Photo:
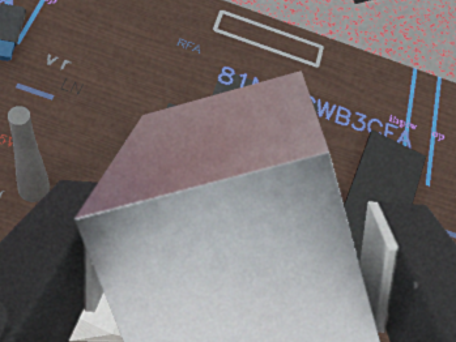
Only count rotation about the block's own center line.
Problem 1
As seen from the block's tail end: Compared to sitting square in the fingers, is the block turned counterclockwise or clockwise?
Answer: counterclockwise
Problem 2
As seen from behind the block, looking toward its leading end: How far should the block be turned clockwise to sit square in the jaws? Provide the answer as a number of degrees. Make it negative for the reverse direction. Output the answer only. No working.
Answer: 20
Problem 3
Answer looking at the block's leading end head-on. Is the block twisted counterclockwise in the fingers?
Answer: no
